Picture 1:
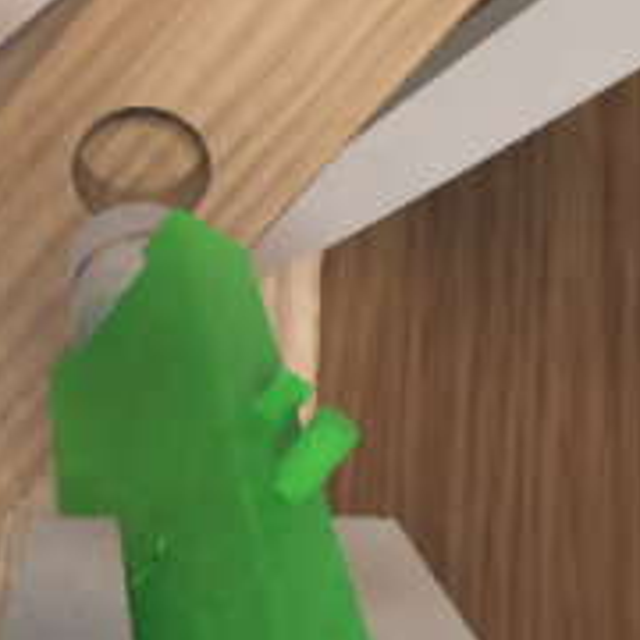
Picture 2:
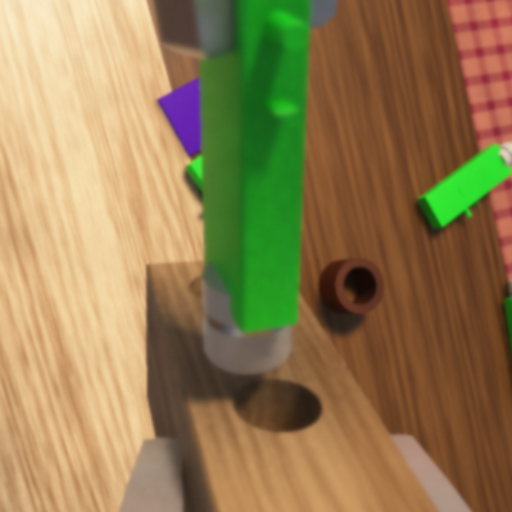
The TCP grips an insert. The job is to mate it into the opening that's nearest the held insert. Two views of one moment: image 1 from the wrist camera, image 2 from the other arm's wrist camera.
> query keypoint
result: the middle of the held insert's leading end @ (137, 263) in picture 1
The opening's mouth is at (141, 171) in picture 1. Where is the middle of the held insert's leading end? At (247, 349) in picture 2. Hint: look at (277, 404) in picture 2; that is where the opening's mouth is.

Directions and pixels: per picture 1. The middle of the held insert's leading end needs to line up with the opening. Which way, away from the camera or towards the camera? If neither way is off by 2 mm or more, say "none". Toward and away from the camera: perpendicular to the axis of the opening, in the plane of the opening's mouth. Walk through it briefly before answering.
Picture 1: tip at (137, 263), opening at (141, 171)
Picture 2: tip at (247, 349), opening at (277, 404)
Let g be the gap along the axis, d the offset away from picture 1's camera, and s the offset to the right in picture 1
s ≈ -0.5 mm
In picture 1 it looks 8.8 mm out along the axis: 0.41 g + 0.91 d = 8.8
In picture 2 it looks 7.9 mm out along the axis: 0.81 g + 0.31 d - 0.49 s = 7.9
Solving: g = 6.9 mm, d = 6.5 mm
Answer: Towards
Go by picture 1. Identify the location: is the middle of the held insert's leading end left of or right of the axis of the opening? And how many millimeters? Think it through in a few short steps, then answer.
Tip at (137, 263), opening at (141, 171)
Gap along the axis ≈ 6.9 mm
Pushed straight in, it lands at (136, 232)
Its miss has a component of 5.6 px left
Scale that way ≈ 10.2 px/mm
Offset = 5.6 / 10.2 = 0.5 mm
Answer: Left, 0.5 mm
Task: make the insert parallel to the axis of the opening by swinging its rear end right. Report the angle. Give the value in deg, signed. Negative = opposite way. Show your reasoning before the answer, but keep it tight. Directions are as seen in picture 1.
Tip at (137, 263)
50 mm back along its center line: (196, 585)
If it were straight, that would be at (141, 587)
The difference has a component of 55.4 px right
At about 14.36 px/mm, that's 55.4 / 14.36 = 3.9 mm
Its rear end leans asin(3.9 / 50) = 4° that way, so its tip points left
Answer: -4
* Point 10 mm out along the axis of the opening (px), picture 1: (142, 215)
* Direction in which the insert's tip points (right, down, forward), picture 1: [-0.03, -0.37, 0.93]
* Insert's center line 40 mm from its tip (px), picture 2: (249, 95)
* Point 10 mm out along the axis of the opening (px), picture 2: (282, 348)
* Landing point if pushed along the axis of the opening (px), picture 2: (245, 386)
